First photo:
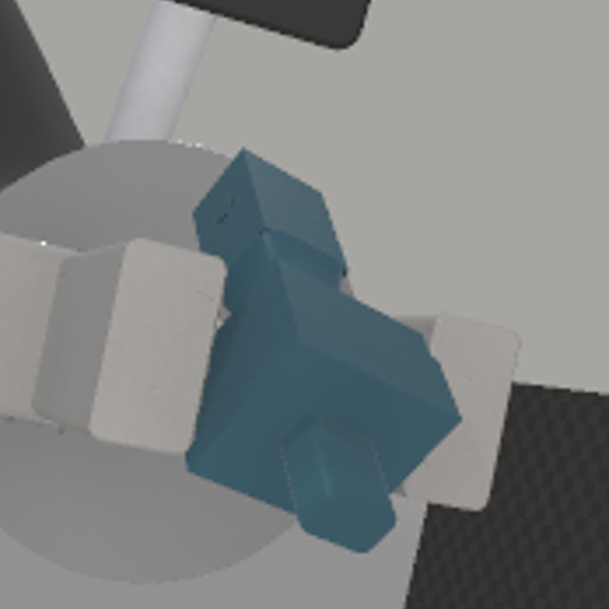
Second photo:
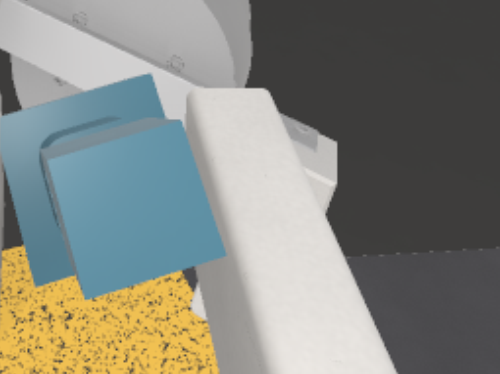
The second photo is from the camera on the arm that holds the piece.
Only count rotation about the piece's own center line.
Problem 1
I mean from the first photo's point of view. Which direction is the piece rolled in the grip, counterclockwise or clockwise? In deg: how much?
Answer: clockwise, 16°

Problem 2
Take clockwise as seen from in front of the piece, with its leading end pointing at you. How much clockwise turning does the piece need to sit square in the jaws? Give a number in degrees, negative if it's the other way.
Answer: -16

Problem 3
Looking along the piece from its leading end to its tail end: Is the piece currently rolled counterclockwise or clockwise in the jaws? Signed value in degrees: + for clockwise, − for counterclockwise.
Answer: +16

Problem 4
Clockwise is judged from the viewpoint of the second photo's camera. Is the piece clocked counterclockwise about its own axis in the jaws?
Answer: yes
